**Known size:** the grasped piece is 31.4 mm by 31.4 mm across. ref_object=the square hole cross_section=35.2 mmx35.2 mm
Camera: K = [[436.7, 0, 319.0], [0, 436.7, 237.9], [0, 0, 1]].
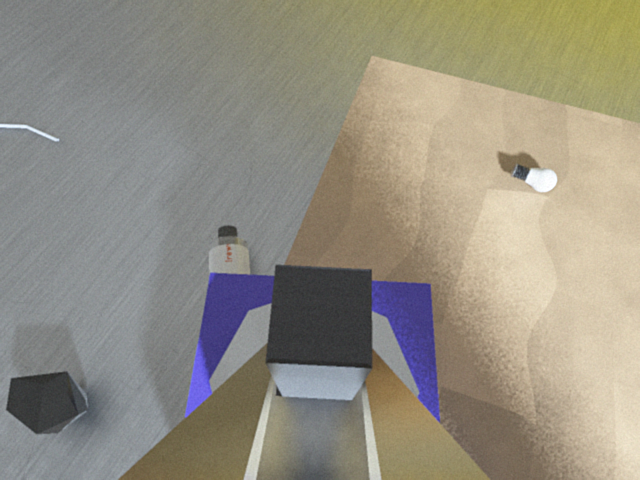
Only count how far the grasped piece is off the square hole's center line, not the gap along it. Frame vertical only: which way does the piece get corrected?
Toward the top
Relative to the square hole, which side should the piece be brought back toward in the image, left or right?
Left
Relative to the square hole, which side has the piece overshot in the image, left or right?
Right
